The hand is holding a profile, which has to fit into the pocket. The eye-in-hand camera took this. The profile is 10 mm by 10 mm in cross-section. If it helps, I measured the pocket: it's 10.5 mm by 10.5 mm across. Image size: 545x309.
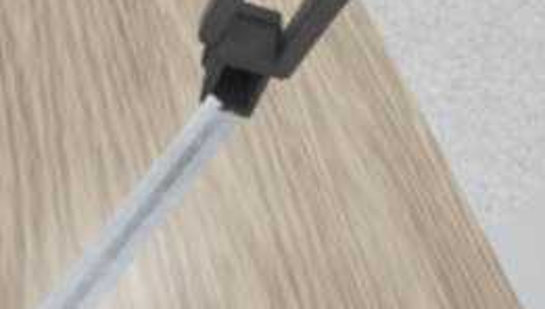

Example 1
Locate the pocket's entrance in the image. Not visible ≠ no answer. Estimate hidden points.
(235, 87)
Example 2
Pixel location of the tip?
(214, 120)
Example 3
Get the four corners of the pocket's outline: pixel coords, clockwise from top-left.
(224, 63), (263, 74), (245, 110), (208, 99)
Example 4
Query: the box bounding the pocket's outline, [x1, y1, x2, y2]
[208, 63, 263, 110]
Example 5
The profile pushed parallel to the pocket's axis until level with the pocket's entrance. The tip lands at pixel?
(218, 88)
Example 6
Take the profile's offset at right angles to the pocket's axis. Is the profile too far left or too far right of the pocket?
left
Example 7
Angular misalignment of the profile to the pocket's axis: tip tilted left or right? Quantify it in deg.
Right, 20 deg
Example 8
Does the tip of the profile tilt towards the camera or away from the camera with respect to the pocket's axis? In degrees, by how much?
Towards, 5 deg
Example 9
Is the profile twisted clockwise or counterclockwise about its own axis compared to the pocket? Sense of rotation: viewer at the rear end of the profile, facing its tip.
Clockwise
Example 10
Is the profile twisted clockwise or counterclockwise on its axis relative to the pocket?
Clockwise
